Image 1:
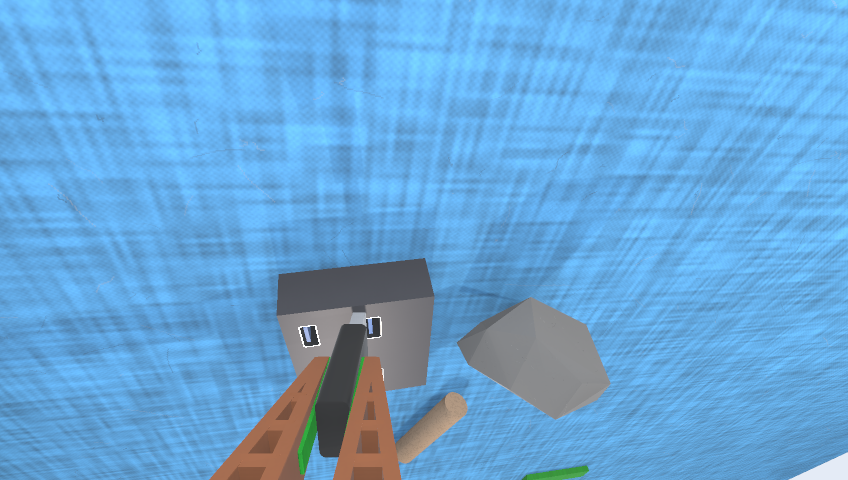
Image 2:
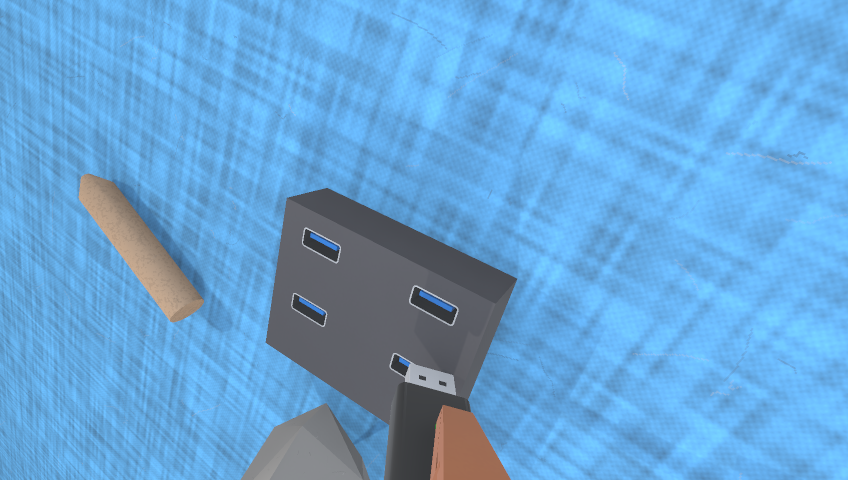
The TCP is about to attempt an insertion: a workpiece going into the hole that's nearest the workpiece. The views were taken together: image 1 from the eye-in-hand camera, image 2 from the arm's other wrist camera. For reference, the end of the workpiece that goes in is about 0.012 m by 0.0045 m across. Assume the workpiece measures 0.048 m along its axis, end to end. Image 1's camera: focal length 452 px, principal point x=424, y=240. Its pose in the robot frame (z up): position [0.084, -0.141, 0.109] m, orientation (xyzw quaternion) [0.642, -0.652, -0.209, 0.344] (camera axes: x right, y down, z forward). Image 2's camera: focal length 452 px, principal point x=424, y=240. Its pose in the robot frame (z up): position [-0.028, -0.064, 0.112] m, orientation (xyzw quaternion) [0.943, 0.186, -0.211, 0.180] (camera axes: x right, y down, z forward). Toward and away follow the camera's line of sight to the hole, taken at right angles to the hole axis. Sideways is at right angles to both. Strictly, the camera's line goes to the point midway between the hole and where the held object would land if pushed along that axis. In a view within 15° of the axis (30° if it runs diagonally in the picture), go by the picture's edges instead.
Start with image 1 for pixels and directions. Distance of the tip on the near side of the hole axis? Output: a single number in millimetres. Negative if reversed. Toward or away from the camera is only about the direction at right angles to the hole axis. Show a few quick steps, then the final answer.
Image 1: tip at x=360, y=327, hole at x=373, y=328
Image 2: tip at x=429, y=376, hole at x=411, y=371
Let g be the gap along the axis, d the offset away from image 1's camera, and s the offset to the right in image 1
s ≈ -4.5 mm
In image 1 it looks -0.8 mm out along the axis: 0.84 g + 0.54 d + 0.01 s = -0.8
In image 2 it looks 4.1 mm across the axis (right is positive): -0.94 d + 0.35 s = 4.1
Solving: g = 3.0 mm, d = -6.0 mm
Answer: 6.0

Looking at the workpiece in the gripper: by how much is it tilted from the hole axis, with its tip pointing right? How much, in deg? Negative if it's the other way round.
10

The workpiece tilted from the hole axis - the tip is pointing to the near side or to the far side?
Far side
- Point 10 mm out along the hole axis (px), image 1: x=376, y=352
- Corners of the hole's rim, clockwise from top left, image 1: x=365, y=318, x=379, y=317, x=380, y=336, x=366, y=338
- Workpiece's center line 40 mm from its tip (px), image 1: x=339, y=407
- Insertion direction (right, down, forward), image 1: [-0.18, -0.71, 0.68]
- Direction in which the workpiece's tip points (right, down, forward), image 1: [0.00, -0.34, 0.94]
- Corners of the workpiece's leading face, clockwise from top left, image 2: x=409, y=362, x=453, y=374, x=448, y=389, x=404, y=377
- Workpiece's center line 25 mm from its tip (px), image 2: x=431, y=441
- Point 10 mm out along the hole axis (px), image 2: x=392, y=391
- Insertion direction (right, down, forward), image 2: [0.46, -0.26, 0.85]
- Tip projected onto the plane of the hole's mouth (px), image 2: x=434, y=370
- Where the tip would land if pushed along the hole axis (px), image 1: x=359, y=320
